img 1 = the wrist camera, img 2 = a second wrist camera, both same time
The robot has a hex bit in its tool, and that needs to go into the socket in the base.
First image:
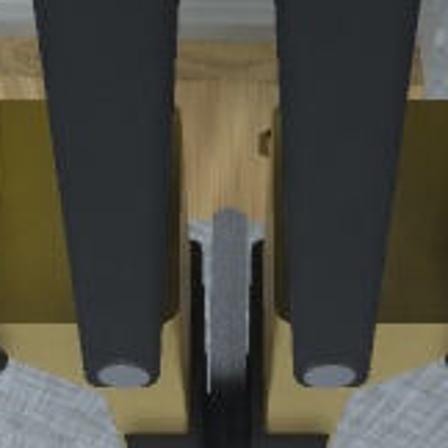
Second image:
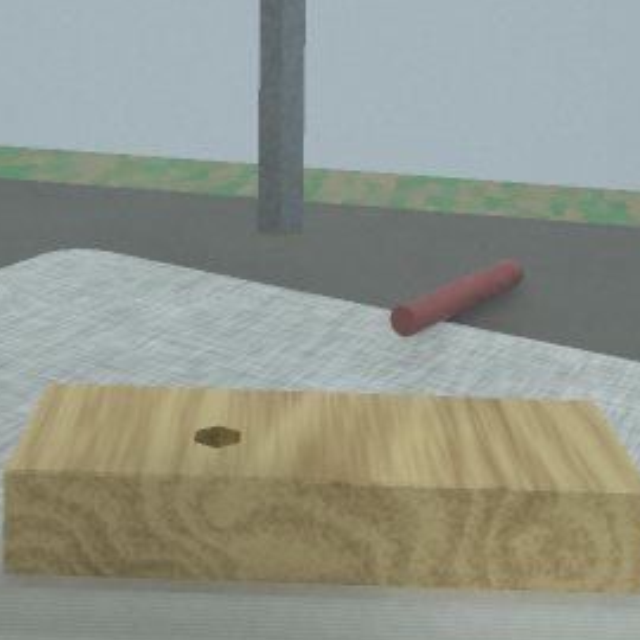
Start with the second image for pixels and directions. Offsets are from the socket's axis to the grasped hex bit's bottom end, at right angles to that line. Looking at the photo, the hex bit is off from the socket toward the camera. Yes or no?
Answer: Yes
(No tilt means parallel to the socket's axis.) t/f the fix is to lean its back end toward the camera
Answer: true
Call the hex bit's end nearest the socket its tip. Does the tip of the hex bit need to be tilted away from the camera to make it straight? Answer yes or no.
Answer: yes
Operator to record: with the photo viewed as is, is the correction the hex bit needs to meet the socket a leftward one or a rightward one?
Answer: Leftward
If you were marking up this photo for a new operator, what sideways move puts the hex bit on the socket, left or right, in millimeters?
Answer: Left, 6.9 mm
